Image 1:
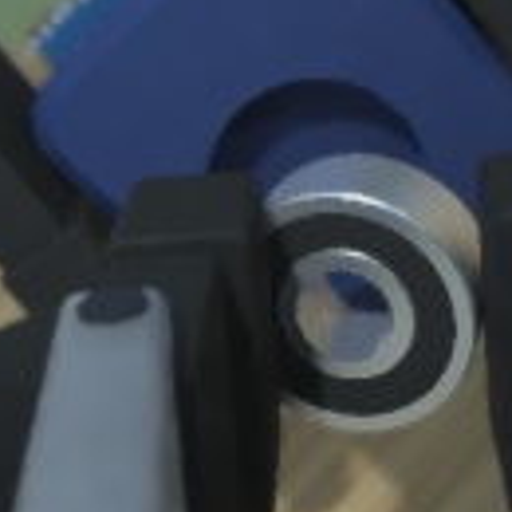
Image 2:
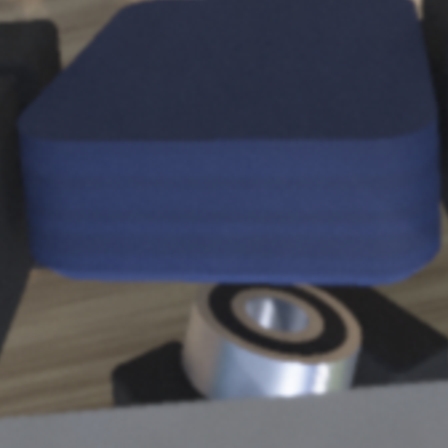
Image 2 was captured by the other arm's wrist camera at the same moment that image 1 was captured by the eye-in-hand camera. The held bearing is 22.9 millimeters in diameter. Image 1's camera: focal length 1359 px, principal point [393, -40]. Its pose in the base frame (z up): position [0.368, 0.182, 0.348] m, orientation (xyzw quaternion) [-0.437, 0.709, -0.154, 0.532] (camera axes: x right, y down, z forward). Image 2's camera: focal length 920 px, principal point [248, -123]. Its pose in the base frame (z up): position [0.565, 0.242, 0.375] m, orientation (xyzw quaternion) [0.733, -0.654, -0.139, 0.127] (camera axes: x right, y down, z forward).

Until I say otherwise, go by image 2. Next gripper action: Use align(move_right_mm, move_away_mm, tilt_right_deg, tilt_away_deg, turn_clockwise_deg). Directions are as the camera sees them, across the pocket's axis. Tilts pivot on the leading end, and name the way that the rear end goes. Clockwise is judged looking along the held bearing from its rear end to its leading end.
align(-4.2, -2.8, 16, 5, 0)
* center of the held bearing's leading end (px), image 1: [369, 270]
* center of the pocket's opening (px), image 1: [318, 187]
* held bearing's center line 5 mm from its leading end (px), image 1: [355, 297]
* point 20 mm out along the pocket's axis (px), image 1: [315, 260]
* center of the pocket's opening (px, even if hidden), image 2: [236, 164]
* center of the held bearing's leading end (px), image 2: [277, 313]
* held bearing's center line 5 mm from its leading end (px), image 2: [269, 349]
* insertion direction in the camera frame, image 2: [-0.06, -0.99, -0.14]
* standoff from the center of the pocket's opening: 22.9 mm
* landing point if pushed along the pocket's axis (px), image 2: [267, 153]
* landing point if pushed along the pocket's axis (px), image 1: [364, 185]
